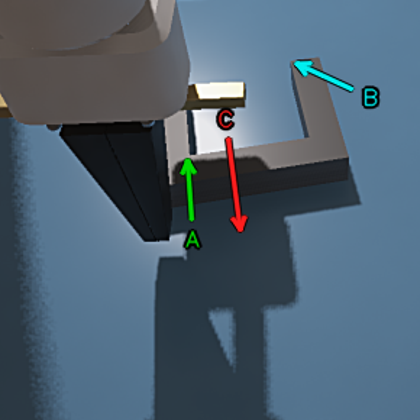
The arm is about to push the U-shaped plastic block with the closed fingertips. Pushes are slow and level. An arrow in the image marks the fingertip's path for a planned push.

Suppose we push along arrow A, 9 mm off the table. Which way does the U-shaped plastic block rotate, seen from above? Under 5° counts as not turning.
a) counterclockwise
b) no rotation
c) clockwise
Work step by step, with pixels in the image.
The push goes from (191, 219) to (187, 161).
In the image, it goes mostly up.
The center of mass is at (248, 139).
The push's line passes left of the center of mass.
Pushing up, left of the center of mass, turns it clockwise.
Answer: c
